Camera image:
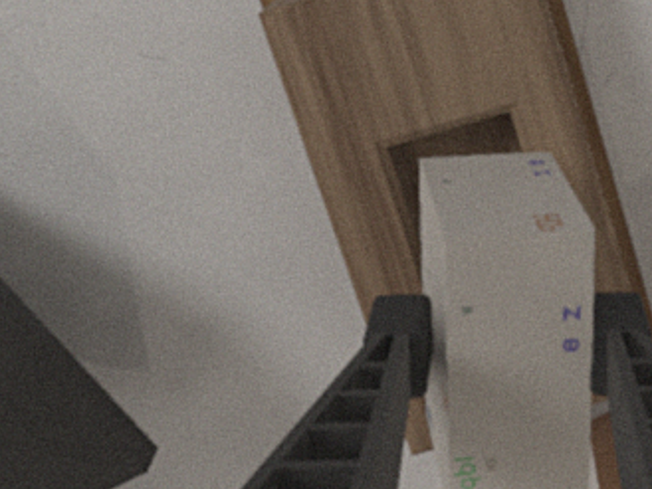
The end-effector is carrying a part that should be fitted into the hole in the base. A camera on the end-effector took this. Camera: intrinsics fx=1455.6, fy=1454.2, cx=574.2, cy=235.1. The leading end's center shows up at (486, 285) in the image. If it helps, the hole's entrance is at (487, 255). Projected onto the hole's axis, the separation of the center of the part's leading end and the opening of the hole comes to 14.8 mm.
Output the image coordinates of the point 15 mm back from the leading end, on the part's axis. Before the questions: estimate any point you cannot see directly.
(502, 329)

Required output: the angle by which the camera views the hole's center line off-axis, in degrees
17

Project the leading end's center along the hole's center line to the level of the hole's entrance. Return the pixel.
(487, 255)

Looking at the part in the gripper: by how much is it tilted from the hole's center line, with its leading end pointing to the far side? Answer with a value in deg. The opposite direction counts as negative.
-6

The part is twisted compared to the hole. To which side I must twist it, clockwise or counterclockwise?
Counterclockwise

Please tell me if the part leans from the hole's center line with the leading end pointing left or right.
left

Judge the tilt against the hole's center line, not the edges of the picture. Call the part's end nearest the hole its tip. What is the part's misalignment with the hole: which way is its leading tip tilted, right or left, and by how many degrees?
Left, 9 degrees
